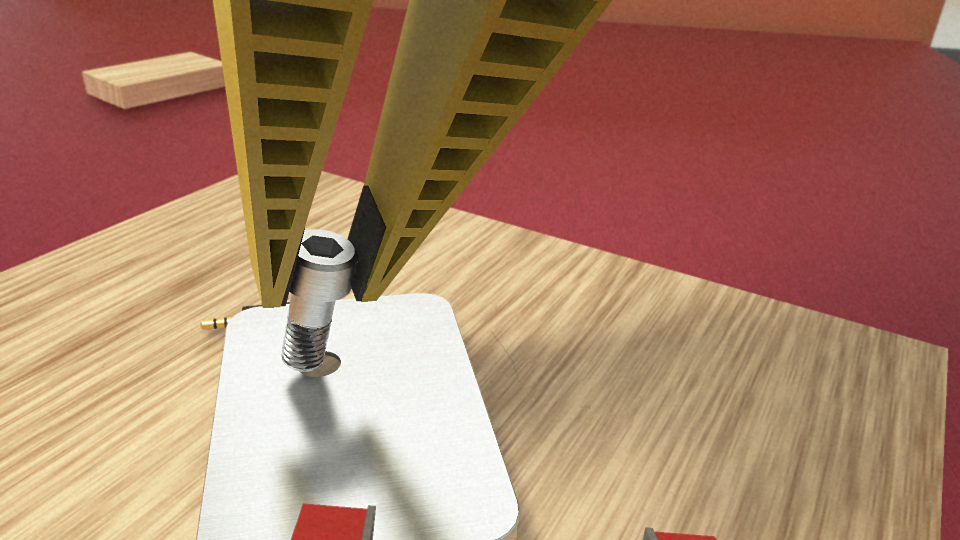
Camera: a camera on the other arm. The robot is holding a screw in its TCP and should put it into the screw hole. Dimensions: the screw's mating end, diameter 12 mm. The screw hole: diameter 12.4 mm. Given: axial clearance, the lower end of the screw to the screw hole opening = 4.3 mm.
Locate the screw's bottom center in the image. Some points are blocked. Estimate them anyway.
(302, 358)
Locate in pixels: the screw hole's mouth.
(319, 363)
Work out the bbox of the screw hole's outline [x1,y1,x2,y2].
[297, 350, 341, 377]
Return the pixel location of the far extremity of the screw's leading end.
(301, 344)
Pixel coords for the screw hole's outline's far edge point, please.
(317, 351)
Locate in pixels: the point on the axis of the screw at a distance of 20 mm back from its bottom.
(312, 301)
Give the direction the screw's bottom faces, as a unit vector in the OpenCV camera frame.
[-0.26, 0.81, 0.52]
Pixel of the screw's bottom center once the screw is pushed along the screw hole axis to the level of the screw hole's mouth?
(303, 370)
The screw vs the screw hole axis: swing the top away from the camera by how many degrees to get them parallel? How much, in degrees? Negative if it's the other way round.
6
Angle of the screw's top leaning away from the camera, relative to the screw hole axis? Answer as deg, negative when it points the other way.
-6
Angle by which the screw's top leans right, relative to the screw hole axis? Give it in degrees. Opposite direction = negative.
12
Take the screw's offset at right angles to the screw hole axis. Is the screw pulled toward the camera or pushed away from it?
pulled
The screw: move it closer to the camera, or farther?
Farther
